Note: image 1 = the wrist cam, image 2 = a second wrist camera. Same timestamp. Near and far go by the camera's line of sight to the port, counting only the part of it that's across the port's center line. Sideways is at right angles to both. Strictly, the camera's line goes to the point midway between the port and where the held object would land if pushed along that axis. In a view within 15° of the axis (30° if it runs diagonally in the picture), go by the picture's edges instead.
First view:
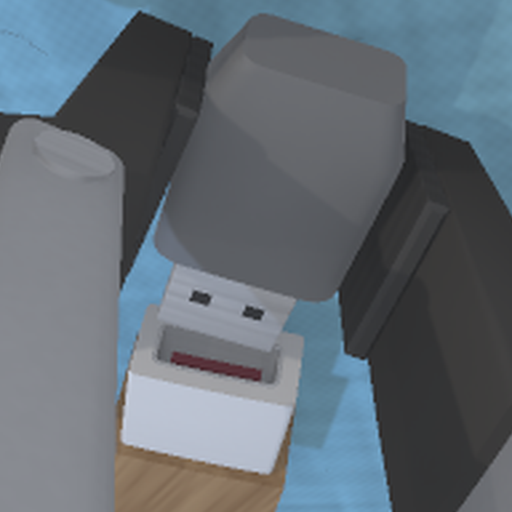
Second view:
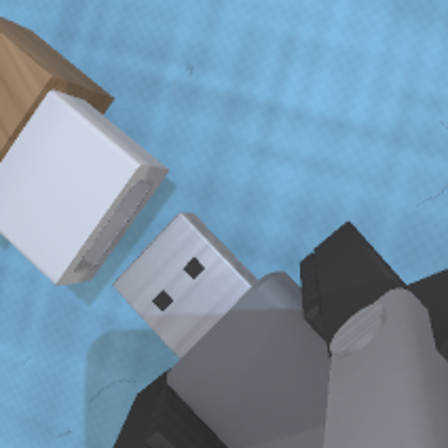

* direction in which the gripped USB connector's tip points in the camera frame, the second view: [-0.70, -0.68, 0.22]
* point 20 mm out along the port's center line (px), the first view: x=246, y=228
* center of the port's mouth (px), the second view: x=113, y=226
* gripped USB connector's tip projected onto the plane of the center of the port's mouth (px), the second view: x=119, y=220
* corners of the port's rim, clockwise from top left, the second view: x=136, y=182, x=152, y=184, x=93, y=266, x=74, y=269
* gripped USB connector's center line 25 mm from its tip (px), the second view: x=303, y=406
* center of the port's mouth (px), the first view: x=218, y=354
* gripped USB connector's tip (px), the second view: x=152, y=247
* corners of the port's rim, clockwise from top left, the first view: x=165, y=324, x=280, y=348, x=274, y=385, x=155, y=360
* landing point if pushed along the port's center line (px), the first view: x=210, y=350
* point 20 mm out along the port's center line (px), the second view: x=245, y=336
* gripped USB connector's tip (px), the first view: x=216, y=321
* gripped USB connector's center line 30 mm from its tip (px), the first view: x=304, y=113
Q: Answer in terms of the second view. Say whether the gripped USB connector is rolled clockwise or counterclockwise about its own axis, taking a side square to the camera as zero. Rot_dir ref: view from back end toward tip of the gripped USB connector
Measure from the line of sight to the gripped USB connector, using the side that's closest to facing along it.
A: counterclockwise
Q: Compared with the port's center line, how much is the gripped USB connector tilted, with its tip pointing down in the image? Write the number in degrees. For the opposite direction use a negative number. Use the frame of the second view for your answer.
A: -7
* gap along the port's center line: 5.2 mm
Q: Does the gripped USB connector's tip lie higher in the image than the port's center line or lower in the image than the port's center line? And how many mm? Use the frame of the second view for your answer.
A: higher, 1.0 mm
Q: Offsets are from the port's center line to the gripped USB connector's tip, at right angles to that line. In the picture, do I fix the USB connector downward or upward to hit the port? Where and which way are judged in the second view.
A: Fix it downward in the picture.
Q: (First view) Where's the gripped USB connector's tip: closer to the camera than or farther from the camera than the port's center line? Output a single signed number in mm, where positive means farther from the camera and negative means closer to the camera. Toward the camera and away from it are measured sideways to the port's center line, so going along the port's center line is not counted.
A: 0.4
